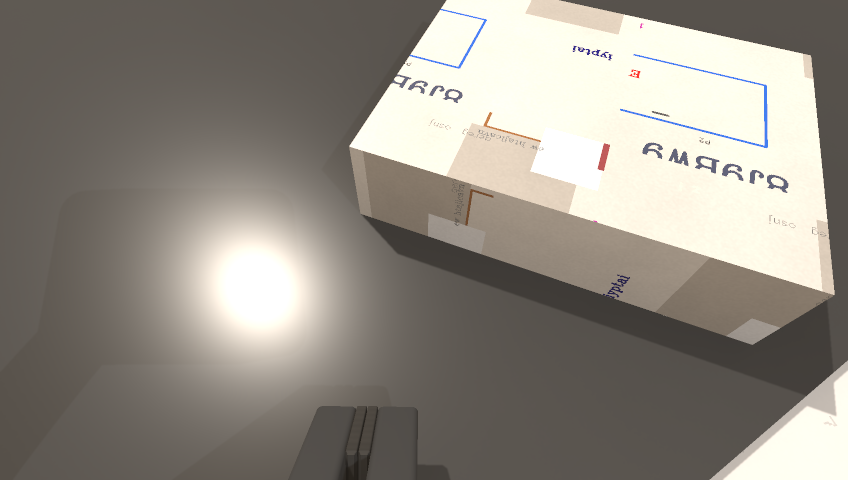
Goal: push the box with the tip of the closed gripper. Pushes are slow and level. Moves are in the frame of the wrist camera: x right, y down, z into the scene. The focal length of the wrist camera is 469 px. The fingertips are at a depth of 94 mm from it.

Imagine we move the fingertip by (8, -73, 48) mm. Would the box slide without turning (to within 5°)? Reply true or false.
false

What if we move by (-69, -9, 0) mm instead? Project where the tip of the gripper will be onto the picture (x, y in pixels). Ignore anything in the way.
(23, 399)

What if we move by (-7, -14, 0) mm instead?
(332, 374)
